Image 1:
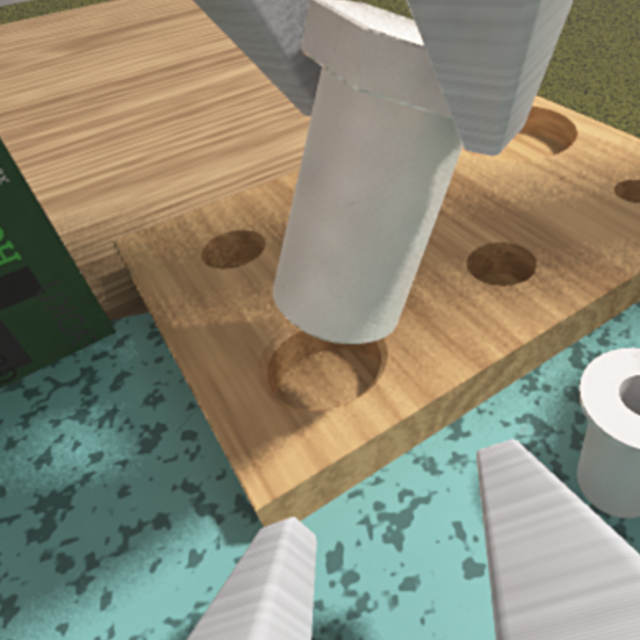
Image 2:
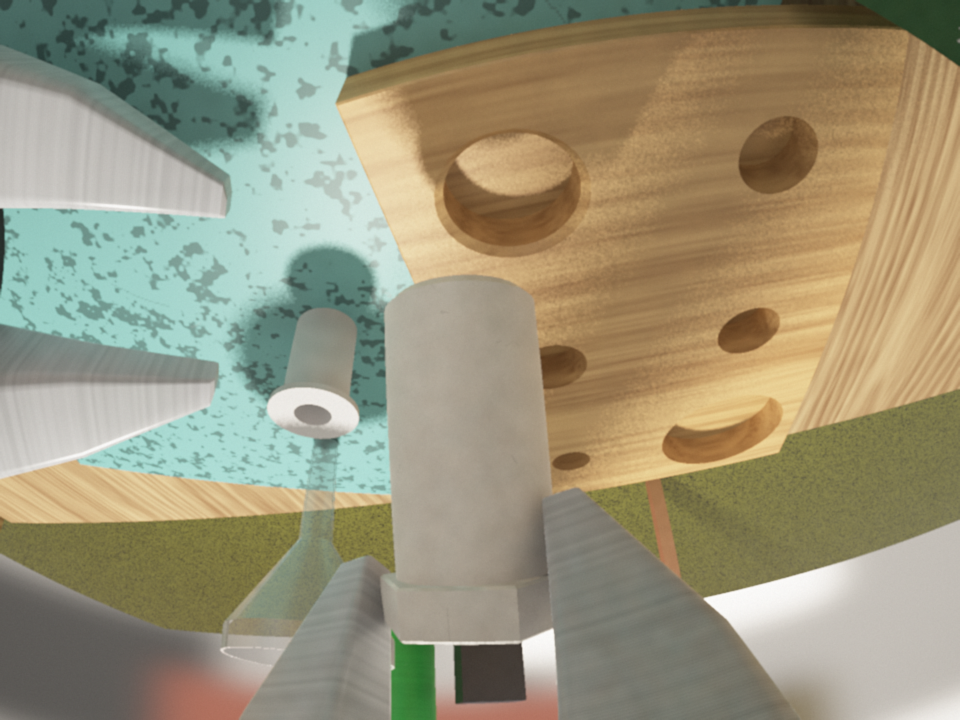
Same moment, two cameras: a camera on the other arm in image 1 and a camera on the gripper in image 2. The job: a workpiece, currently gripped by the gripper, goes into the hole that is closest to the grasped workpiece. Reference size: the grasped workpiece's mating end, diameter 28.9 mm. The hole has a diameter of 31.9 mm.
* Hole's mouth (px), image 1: [323, 358]
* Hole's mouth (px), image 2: [513, 198]

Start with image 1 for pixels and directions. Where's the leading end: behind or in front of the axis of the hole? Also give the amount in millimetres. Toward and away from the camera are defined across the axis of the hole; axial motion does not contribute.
In front, 12.4 mm
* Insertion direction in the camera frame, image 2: [-0.05, -0.78, 0.62]

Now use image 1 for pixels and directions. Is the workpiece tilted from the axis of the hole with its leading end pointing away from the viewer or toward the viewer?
Toward
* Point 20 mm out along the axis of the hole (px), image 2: [522, 254]
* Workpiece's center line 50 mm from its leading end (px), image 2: [476, 566]
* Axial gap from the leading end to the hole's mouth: 27.9 mm
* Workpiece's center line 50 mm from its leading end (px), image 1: [399, 90]
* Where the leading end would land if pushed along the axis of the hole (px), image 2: [456, 215]

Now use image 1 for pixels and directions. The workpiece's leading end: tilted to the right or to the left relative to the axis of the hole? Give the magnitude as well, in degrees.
Left, 24 degrees

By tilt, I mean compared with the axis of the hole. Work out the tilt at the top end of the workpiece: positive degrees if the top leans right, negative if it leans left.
+24°
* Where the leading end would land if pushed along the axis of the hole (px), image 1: [352, 386]

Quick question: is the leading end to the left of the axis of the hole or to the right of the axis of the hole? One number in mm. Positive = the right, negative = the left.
+5.8

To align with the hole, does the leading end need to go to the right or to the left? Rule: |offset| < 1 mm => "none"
Left
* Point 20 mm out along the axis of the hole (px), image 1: [309, 305]
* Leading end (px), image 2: [459, 300]
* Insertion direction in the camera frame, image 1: [0.07, 0.73, 0.68]
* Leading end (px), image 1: [335, 309]

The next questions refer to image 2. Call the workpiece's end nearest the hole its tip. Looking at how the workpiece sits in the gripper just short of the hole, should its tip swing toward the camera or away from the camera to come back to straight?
Its tip should swing 24° away from the camera.

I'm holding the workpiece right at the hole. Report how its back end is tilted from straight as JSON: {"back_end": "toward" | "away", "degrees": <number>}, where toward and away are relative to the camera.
{"back_end": "away", "degrees": 24}
